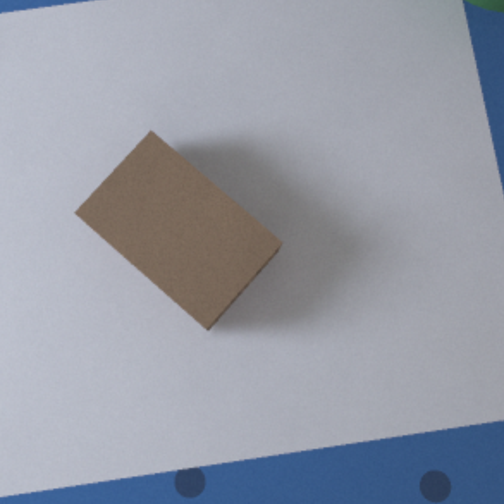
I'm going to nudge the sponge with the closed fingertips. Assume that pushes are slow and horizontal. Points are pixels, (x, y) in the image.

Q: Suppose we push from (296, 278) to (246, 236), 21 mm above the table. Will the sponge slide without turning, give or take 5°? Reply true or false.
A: false
